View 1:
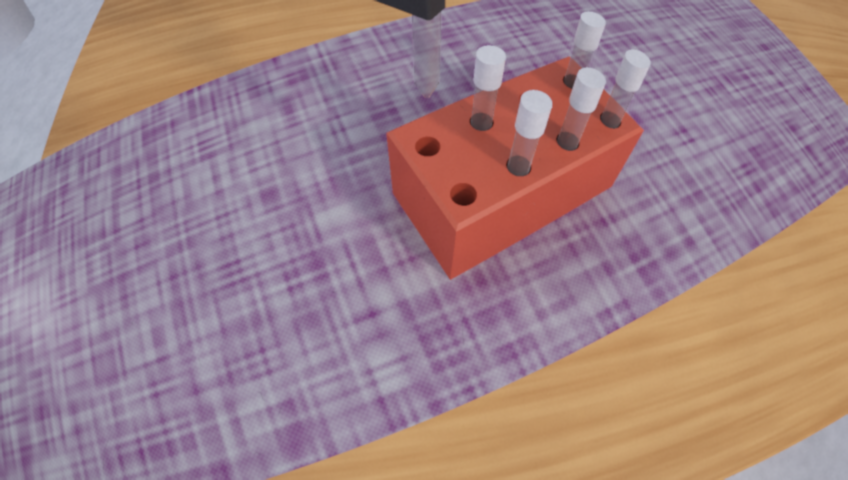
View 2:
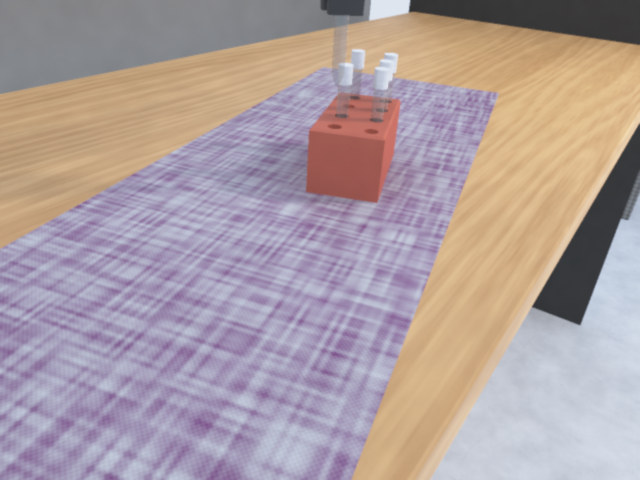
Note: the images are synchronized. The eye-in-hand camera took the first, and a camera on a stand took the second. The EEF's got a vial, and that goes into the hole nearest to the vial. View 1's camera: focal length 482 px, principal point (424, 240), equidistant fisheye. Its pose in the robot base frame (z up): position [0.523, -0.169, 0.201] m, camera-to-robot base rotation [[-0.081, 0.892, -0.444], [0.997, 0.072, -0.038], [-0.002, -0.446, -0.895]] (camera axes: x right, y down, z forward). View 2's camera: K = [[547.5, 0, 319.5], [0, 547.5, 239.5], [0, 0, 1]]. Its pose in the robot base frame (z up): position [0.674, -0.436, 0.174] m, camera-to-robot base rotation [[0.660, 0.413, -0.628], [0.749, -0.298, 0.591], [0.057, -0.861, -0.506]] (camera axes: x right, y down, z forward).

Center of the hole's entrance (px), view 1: (427, 146)
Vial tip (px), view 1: (426, 95)
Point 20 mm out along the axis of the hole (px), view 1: (427, 113)
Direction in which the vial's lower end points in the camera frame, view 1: [0.01, 0.44, 0.90]
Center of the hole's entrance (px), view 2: (334, 126)
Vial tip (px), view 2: (337, 85)
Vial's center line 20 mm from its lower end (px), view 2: (339, 54)
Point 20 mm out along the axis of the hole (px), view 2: (336, 98)
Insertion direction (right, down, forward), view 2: [-0.06, 0.86, 0.51]
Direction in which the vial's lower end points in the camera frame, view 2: [-0.06, 0.86, 0.51]
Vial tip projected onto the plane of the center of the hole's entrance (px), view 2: (334, 126)
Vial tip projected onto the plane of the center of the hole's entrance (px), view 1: (426, 145)

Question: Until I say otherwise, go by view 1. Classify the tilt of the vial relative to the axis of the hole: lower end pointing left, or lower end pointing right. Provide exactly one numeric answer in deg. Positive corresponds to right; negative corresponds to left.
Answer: 0

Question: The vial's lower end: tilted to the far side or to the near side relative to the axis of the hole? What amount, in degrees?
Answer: 0°
